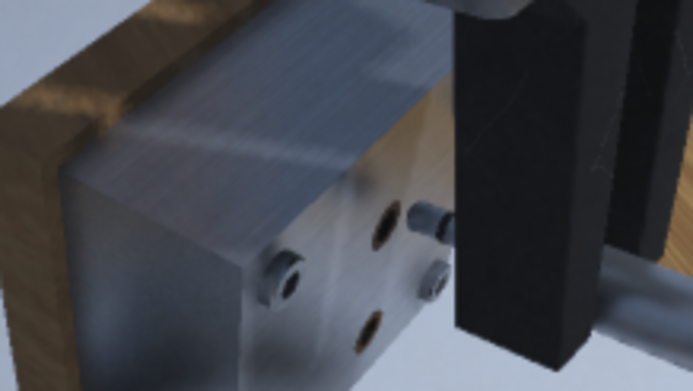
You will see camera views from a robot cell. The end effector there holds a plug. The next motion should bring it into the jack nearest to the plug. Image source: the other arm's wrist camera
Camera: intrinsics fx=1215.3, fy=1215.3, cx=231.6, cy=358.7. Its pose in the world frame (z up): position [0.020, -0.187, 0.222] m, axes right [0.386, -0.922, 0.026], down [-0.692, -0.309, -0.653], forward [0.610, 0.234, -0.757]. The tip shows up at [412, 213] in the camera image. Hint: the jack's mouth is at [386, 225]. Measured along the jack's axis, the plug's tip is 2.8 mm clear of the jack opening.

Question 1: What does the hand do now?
Tilt the plug's rear end 4° down in the image and 10° away from the camera, pivoting on its tip. Shift the plug 2.4 mm down in the image and 2.3 mm away from the camera. Then slide it straight in.
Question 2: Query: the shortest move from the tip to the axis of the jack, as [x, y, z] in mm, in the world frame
[-0.1, 0.0, -3.3]
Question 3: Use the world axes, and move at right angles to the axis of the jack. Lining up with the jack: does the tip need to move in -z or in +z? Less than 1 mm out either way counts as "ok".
-z
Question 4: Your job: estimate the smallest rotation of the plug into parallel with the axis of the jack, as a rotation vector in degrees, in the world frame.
[9, -2, 4]
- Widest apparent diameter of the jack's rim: 36 px
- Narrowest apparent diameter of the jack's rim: 11 px
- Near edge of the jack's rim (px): [381, 223]
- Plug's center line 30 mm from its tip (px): [673, 317]
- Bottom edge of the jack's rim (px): [378, 241]
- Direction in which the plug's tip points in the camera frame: [-0.75, -0.39, 0.53]
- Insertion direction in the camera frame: [-0.80, -0.46, 0.37]
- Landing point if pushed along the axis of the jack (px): [390, 203]
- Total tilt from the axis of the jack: 10°
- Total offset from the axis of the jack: 3.3 mm
